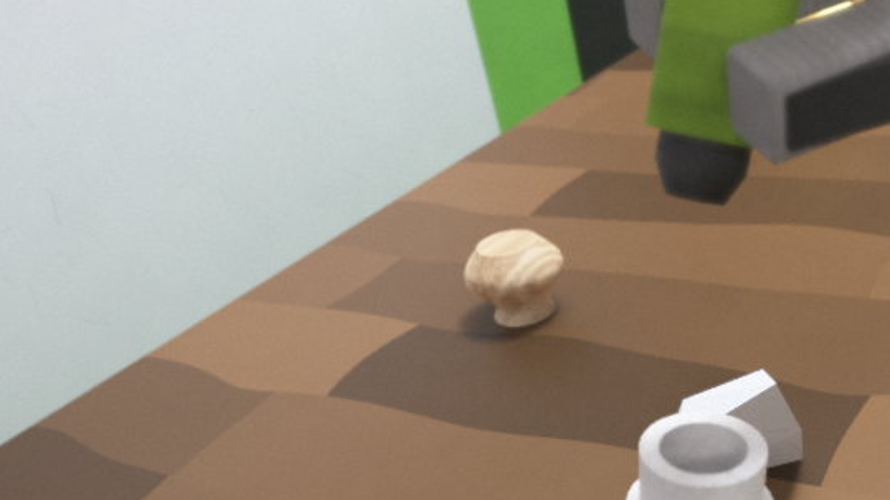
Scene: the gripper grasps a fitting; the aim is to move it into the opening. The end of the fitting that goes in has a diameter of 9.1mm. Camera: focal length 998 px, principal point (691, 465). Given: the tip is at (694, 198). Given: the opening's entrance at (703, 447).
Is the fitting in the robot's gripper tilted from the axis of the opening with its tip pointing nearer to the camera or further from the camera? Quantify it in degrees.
16 deg nearer

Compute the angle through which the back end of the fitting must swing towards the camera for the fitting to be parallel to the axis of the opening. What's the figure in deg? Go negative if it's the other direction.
16

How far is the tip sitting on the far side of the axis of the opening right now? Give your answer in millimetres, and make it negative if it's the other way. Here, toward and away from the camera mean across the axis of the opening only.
1.3

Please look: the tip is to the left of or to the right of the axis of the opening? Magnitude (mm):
2.1 mm left

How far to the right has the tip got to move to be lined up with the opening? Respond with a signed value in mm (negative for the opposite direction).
2.1

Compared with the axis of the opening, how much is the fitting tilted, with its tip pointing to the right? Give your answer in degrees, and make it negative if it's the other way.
-9

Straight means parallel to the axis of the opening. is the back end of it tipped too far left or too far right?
right

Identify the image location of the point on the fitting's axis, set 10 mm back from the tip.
(715, 91)

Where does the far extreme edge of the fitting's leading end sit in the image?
(694, 195)

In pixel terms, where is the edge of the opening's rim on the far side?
(704, 422)

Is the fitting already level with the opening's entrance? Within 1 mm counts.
no

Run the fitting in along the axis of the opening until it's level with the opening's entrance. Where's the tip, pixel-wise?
(685, 439)

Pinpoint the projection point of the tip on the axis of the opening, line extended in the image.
(716, 204)

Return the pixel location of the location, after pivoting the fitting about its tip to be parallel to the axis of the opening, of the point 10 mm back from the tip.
(698, 94)
